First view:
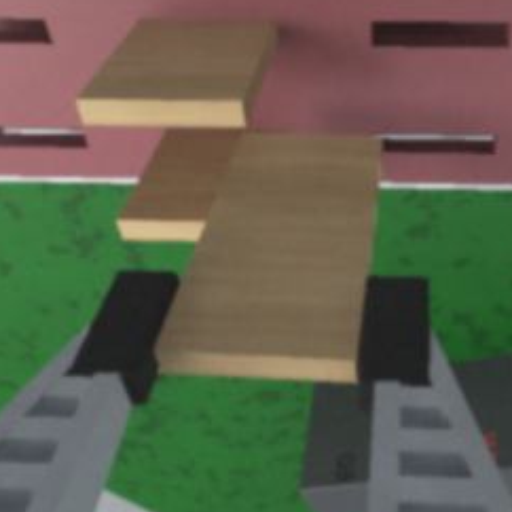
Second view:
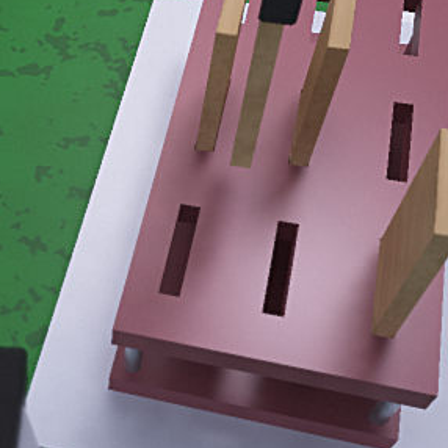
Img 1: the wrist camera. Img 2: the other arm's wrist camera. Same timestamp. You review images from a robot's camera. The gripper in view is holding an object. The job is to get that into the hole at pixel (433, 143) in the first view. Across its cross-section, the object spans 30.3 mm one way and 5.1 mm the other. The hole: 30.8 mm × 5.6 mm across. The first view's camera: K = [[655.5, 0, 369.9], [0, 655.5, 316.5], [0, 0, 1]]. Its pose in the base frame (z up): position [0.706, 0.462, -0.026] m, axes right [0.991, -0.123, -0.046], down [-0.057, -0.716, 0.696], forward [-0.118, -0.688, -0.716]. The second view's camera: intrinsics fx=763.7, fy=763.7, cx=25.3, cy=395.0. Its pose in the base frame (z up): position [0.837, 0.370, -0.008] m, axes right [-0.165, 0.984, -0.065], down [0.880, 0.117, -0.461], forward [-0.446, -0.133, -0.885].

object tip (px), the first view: [313, 144]
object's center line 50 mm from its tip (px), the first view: [272, 304]
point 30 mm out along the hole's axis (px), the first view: [437, 213]
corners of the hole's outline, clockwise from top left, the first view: [371, 132], [497, 133], [494, 154], [371, 152]
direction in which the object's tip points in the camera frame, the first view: [0.07, -0.71, 0.70]
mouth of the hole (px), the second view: [180, 248]
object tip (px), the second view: [248, 125]
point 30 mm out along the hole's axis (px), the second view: [194, 167]
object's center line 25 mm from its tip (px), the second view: [267, 38]
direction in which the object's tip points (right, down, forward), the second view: [0.08, 0.49, 0.87]
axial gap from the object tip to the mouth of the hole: 19.6 mm
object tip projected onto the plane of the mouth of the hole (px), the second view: [235, 179]
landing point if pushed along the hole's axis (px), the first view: [321, 102]

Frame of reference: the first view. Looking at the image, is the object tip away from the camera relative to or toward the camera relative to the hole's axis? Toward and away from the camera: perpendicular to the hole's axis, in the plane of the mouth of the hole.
toward

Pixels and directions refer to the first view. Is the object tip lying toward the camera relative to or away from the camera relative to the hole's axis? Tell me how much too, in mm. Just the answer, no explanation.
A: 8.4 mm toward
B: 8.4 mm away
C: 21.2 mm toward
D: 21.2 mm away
A

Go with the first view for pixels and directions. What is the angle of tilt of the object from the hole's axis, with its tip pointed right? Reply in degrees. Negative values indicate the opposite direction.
1

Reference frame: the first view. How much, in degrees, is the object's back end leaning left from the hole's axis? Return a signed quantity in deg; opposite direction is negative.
1

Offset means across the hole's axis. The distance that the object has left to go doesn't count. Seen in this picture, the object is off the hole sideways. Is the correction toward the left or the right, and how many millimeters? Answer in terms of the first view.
Toward the right, 27.9 mm

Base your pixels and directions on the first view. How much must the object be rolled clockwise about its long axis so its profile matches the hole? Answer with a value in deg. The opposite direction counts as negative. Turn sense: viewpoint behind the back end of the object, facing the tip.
0

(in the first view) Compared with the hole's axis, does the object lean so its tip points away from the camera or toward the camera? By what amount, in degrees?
toward, 1°
